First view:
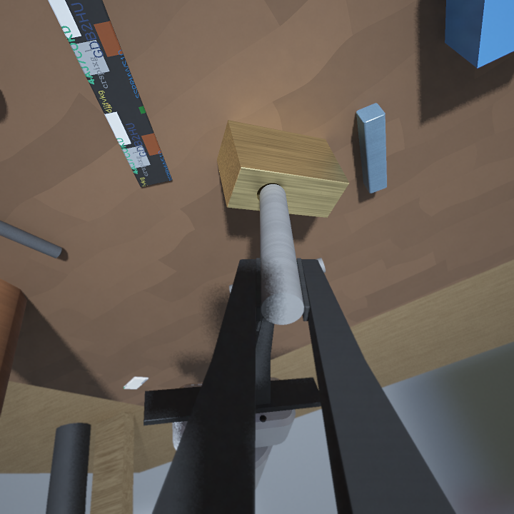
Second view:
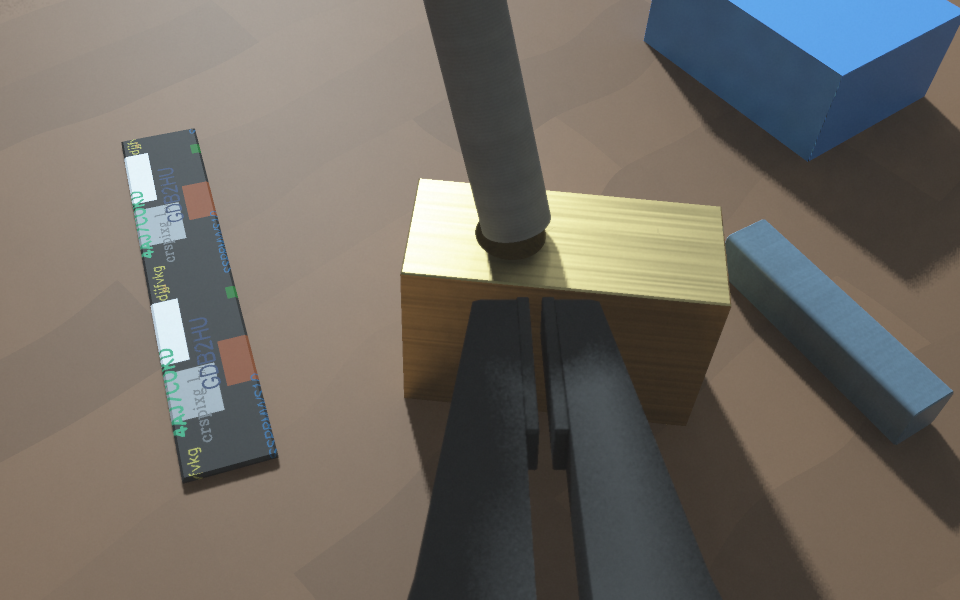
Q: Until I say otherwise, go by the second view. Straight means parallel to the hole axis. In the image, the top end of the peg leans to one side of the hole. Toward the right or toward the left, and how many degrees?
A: Toward the left, 16°
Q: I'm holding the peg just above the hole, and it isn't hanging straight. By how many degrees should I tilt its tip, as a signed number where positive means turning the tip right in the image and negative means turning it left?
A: -16°
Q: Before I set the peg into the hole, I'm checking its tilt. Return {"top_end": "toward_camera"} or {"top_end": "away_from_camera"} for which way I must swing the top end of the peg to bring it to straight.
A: {"top_end": "toward_camera"}
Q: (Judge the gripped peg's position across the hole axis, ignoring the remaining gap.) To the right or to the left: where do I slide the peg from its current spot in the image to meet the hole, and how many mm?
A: To the left, 0.9 mm
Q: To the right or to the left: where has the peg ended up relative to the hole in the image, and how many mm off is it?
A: To the right, 0.9 mm
